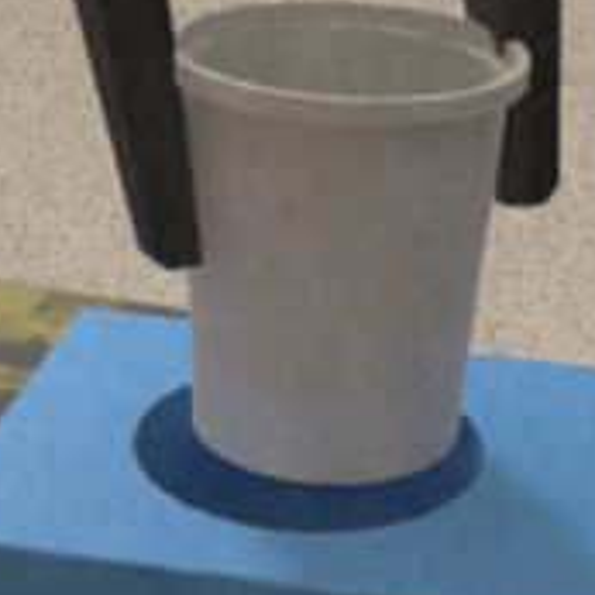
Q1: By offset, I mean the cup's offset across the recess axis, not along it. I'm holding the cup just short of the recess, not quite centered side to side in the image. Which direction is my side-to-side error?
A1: Rightward.
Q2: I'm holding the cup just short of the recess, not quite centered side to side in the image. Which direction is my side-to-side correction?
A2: Leftward.
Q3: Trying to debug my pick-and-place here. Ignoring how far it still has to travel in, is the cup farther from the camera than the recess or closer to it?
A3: Farther
